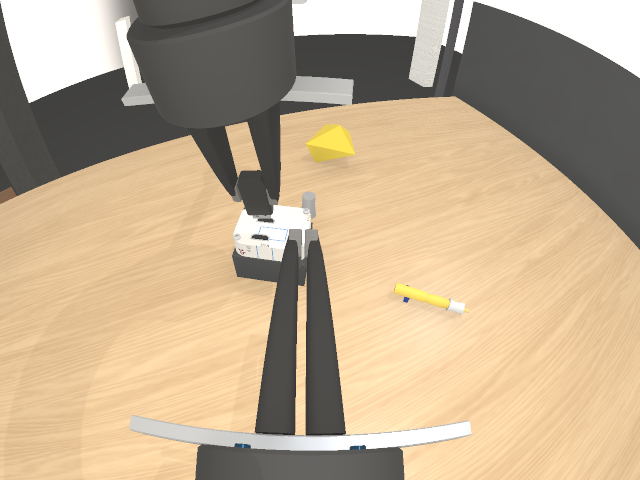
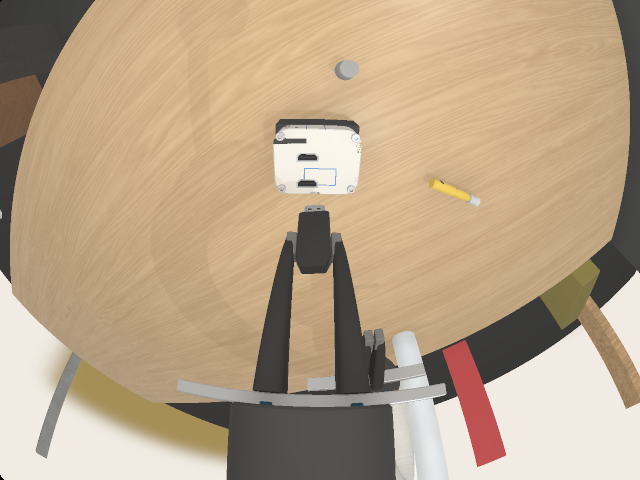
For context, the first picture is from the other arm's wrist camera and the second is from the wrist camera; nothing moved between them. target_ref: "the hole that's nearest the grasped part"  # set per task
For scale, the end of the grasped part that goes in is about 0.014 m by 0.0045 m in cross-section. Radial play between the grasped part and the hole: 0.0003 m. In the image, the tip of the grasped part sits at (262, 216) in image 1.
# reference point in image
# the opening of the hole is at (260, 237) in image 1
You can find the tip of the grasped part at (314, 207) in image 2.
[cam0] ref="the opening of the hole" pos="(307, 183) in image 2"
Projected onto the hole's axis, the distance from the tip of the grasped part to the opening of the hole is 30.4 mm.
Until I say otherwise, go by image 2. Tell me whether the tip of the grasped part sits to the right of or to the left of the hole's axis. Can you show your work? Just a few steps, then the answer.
Tip at (314, 207), hole at (307, 183)
Gap along the axis ≈ 30.4 mm
Pushed straight in, it lands at (314, 189)
Its miss has a component of 7.1 px to the right
Scale that way ≈ 1.27 px/mm
Offset = 7.1 / 1.27 = 5.6 mm
Answer: right
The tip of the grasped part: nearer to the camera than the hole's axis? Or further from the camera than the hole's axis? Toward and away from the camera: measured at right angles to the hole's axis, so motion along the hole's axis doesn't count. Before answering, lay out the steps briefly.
Image 2: tip at (314, 207), hole at (307, 183)
Image 1: tip at (262, 216), hole at (260, 237)
Let g be the gap along the axis, d the offset away from image 2's camera, and s the offset to the right in image 2
s ≈ 5.6 mm
In image 2 it looks 15.9 mm out along the axis: 0.38 g + 0.92 d - 0.03 s = 15.9
In image 1 it looks 16.0 mm out along the axis: 0.68 g - 0.69 d - 0.24 s = 16.0
Solving: g = 30.5 mm, d = 4.9 mm
Answer: further
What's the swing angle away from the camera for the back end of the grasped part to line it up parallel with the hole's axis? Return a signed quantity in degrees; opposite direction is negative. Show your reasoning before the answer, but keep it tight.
Tip at (314, 207)
50 mm back along its center line: (313, 268)
If it were straight, that would be at (315, 252)
The difference has a component of 18.1 px further from the camera
At about 1.43 px/mm, that's 18.1 / 1.43 = 12.7 mm
Its back end leans asin(12.7 / 50) = 15° that way, so its tip points nearer to the camera
Answer: -15
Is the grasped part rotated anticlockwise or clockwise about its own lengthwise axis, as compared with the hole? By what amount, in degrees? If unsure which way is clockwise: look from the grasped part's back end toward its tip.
anticlockwise, 7°
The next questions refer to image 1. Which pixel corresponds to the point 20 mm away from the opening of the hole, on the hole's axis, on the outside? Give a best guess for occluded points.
(258, 220)
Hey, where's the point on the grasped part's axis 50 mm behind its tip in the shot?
(250, 175)
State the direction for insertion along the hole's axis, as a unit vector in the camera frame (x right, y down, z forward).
[-0.04, 0.68, 0.74]
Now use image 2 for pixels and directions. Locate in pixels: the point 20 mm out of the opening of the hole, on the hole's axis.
(306, 194)
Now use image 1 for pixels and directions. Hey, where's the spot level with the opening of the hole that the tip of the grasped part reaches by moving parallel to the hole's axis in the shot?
(265, 242)
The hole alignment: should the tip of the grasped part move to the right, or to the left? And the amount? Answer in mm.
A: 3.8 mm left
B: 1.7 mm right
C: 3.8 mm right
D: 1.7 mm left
A
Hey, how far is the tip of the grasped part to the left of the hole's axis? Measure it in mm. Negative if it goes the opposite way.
-3.8
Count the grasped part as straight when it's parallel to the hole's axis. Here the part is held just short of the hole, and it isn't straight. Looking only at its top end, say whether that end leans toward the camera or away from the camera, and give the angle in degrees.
Toward the camera, 14°
